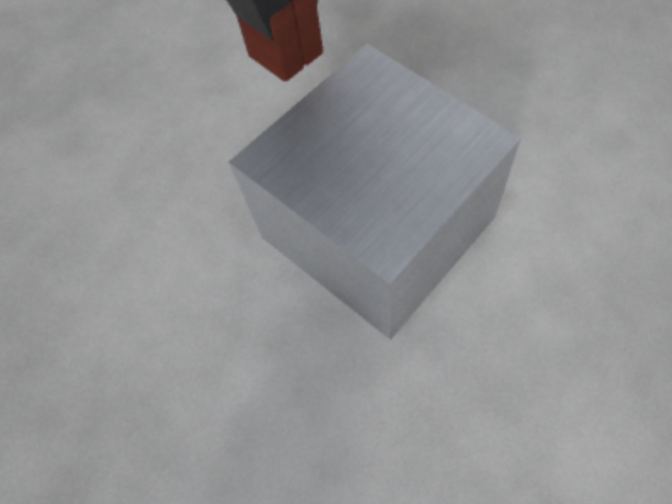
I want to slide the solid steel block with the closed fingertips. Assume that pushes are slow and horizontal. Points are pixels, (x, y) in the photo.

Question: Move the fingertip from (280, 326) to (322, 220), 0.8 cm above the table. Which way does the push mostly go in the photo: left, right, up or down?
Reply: up

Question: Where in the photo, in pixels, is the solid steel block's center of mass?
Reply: (378, 192)

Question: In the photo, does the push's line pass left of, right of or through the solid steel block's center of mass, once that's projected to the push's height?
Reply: Left of it

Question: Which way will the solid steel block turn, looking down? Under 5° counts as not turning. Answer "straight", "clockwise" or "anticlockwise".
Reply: clockwise
